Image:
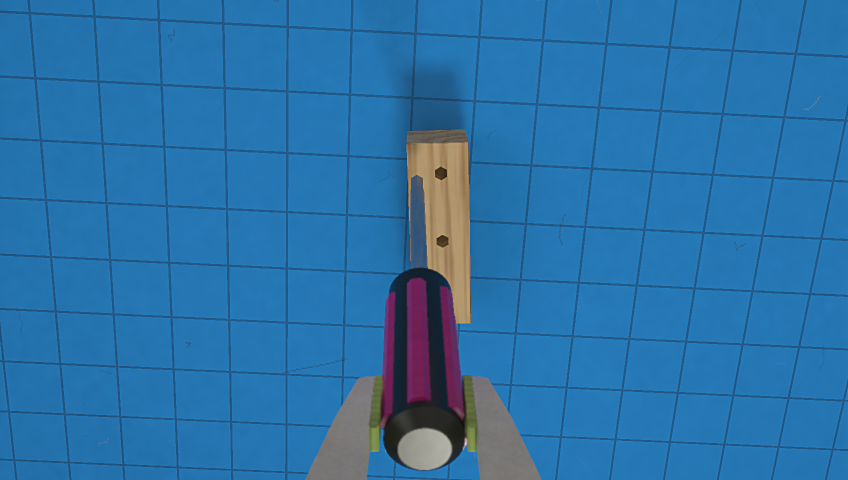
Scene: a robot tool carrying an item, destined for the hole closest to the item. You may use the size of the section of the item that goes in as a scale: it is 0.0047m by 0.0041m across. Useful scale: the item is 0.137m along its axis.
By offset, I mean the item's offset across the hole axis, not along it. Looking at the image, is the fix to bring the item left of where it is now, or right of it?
The fix is to bring it right.
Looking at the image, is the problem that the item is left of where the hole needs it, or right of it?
It's left of it.
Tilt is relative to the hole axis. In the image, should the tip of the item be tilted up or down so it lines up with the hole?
down
